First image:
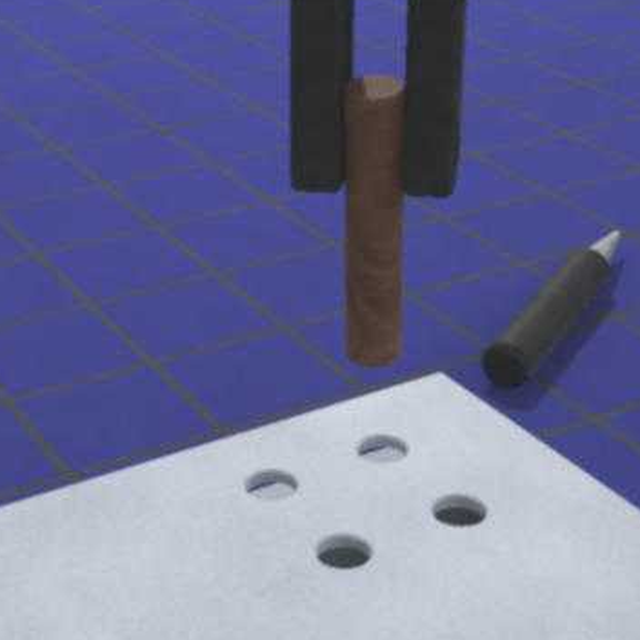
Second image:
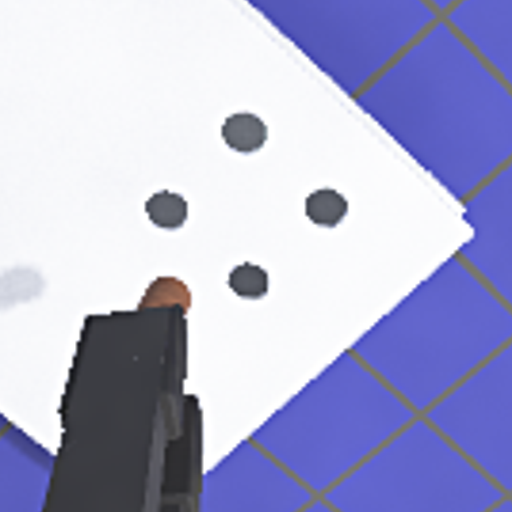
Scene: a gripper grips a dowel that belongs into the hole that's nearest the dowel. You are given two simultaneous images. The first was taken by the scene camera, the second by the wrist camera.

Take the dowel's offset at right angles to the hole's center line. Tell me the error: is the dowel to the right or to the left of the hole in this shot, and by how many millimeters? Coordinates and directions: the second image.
To the right, 3.9 millimeters
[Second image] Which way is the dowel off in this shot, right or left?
It's off to the right.
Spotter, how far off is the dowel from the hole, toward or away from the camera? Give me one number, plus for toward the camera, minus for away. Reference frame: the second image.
-1.5 mm
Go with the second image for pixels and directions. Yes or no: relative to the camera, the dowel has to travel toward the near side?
Yes
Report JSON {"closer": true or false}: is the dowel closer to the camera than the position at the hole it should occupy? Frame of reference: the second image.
{"closer": false}
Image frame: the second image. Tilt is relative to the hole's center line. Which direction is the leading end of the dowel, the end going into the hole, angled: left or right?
right
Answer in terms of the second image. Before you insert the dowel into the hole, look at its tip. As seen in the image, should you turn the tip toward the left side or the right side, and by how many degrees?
The left side, 6 degrees
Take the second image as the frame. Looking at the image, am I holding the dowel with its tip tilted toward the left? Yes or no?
No
